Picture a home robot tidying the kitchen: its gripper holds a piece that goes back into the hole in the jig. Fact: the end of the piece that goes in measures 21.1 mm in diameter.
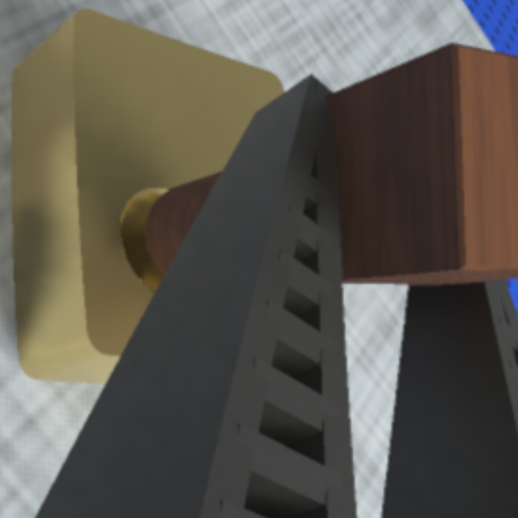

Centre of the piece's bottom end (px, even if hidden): [190, 235]
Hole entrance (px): [169, 243]
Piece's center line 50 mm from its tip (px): [307, 213]
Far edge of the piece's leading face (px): [224, 220]
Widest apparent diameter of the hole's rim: 109 px
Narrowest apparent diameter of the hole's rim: 80 px
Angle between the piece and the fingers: 62 degrees
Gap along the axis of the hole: 8.0 mm
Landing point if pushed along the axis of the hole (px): [167, 246]
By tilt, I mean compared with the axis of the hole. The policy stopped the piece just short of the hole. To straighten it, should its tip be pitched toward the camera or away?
Its tip should be pitched toward the camera.
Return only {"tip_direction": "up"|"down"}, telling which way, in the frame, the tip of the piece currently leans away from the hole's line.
{"tip_direction": "up"}
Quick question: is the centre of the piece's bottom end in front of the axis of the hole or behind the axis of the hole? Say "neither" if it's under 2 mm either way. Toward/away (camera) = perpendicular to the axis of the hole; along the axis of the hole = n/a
neither
